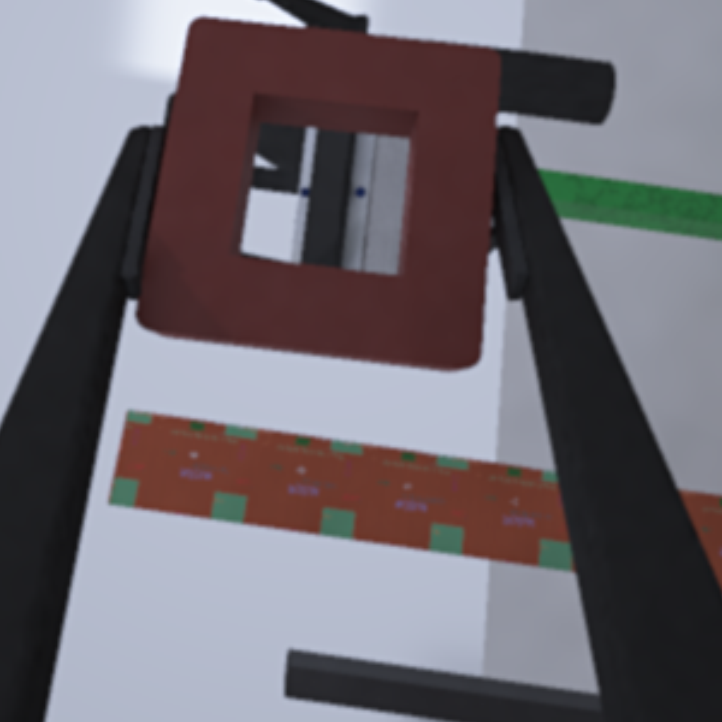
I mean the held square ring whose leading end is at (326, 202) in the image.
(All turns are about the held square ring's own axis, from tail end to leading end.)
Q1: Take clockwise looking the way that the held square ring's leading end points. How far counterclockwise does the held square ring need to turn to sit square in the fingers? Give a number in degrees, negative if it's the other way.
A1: 6.8

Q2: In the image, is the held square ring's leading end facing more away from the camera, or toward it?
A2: away

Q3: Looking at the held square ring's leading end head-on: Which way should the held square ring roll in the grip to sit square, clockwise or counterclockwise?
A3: clockwise

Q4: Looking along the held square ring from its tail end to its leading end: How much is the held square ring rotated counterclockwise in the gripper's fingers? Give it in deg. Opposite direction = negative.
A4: -6.8

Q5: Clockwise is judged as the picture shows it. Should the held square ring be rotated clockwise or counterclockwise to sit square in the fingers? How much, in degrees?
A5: counterclockwise, 6.8°
